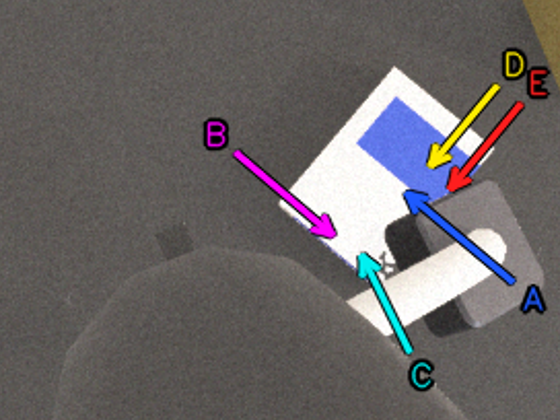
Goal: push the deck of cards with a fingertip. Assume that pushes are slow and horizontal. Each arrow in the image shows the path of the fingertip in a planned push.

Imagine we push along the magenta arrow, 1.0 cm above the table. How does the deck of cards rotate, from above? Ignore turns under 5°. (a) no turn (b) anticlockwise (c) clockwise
b
